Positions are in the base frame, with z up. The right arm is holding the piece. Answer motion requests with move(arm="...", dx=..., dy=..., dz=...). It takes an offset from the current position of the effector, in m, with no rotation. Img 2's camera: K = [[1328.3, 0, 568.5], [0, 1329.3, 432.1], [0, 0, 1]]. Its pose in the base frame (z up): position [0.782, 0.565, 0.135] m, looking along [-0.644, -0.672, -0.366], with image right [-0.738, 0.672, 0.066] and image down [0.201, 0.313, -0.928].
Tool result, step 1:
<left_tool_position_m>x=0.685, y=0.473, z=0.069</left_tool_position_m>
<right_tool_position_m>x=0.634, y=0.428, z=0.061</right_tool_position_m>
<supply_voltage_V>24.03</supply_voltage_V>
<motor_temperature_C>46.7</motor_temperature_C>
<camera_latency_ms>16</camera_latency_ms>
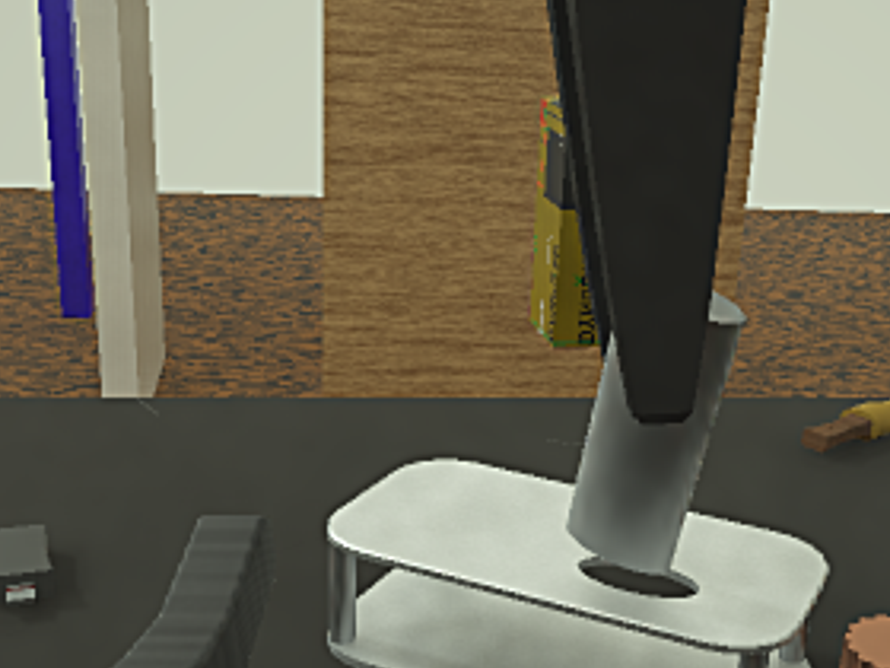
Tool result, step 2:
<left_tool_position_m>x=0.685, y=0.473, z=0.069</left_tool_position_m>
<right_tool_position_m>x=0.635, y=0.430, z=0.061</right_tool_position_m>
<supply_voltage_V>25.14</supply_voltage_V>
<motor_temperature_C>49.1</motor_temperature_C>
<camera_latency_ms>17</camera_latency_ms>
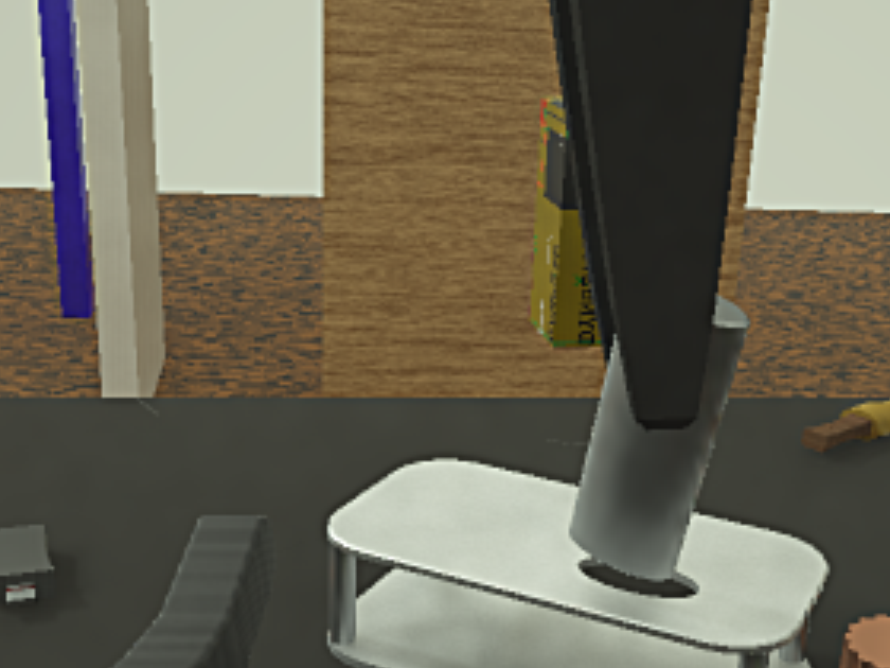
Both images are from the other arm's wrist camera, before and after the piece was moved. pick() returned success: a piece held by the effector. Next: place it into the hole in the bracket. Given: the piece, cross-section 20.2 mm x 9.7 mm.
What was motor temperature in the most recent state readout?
49.1 C
